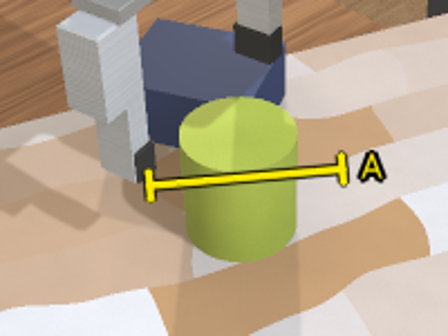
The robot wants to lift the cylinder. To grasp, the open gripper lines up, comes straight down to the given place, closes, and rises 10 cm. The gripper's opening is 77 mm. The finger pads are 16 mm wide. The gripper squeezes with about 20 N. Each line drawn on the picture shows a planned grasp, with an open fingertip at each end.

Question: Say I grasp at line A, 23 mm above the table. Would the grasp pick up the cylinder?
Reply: Yes.
